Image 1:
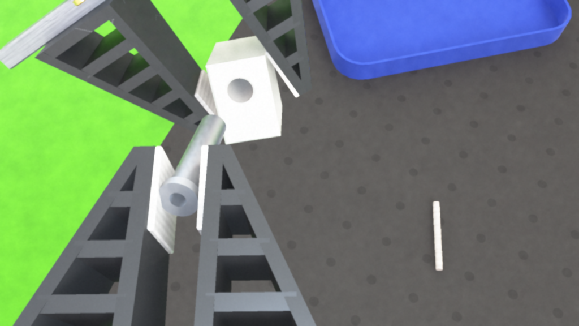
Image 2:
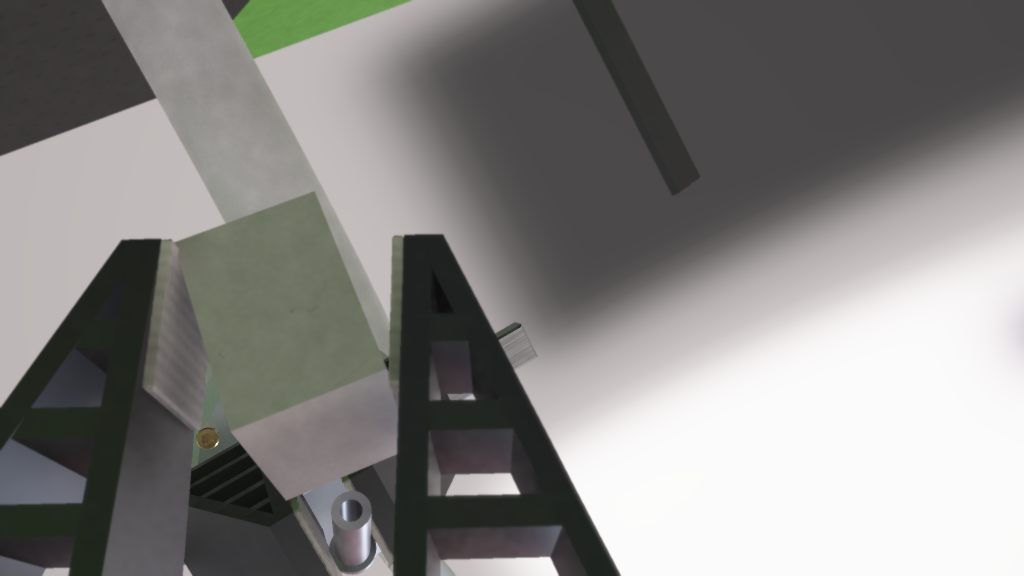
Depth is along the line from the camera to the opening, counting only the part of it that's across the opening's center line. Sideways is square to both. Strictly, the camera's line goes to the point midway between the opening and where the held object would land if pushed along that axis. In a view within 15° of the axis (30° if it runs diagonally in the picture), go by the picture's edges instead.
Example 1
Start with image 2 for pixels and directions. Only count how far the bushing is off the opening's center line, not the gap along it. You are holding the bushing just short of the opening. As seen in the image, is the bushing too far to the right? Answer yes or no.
No
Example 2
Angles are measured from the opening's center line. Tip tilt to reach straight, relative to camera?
7° away from the camera.
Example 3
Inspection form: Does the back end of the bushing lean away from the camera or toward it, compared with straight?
The back end leans 7° away from the camera.
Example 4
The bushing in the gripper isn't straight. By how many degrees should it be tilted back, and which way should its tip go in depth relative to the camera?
7°, tip away from the camera
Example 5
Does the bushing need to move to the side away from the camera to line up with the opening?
Yes
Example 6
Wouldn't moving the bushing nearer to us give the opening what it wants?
No
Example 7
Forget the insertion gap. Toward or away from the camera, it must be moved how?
Away from the camera
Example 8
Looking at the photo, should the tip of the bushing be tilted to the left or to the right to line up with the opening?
To the left.
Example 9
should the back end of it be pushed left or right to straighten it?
right
